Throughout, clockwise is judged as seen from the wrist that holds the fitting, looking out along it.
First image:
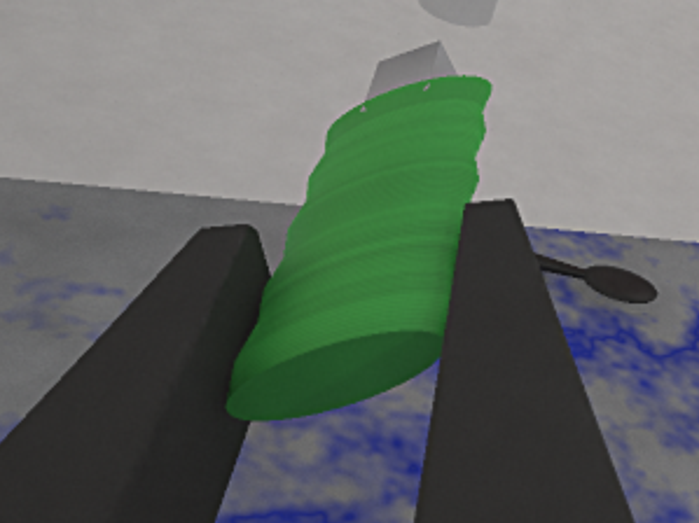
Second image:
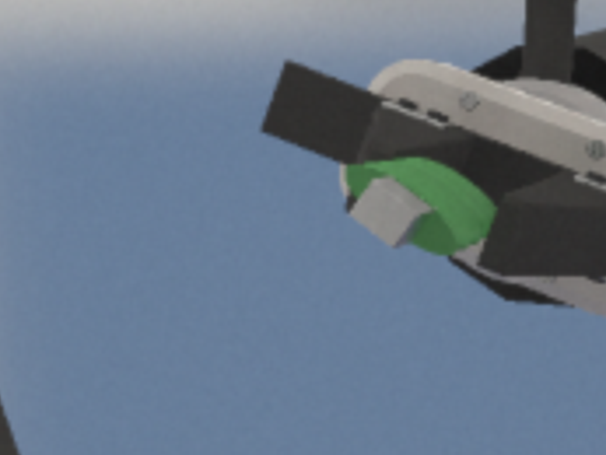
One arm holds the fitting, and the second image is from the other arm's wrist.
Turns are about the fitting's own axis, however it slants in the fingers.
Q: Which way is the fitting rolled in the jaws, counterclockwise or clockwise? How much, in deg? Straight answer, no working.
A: Counterclockwise, 15.3 degrees
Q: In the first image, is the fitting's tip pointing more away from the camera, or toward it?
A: Away
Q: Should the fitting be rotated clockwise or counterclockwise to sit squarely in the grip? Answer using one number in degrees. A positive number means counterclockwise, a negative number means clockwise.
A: -15.3
